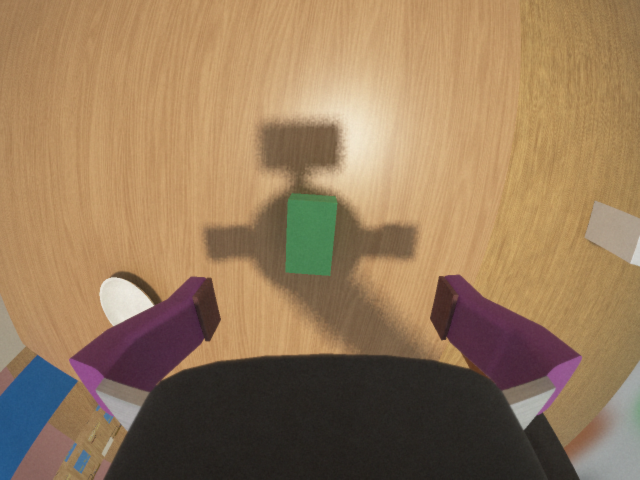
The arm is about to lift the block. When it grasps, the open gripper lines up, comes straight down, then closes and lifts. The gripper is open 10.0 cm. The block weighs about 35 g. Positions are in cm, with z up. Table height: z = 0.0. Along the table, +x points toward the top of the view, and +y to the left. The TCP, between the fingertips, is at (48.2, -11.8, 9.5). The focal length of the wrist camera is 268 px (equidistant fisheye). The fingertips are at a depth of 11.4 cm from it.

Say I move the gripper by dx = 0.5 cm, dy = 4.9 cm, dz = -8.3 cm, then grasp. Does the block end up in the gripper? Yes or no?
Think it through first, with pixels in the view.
Open fingertips: (196, 231) and (326, 229)
Their height above the table: 1.2 cm
Way in: a finger hits the block at (329, 218).
Answer: No

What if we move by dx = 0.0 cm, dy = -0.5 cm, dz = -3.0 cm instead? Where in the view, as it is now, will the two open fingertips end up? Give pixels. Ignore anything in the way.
(244, 270) and (424, 269)

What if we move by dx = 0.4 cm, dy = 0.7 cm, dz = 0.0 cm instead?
(202, 291) and (422, 291)

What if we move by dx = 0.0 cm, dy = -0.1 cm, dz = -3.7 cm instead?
(240, 264) and (413, 263)

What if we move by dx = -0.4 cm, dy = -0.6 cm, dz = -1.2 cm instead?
(237, 294) and (434, 292)
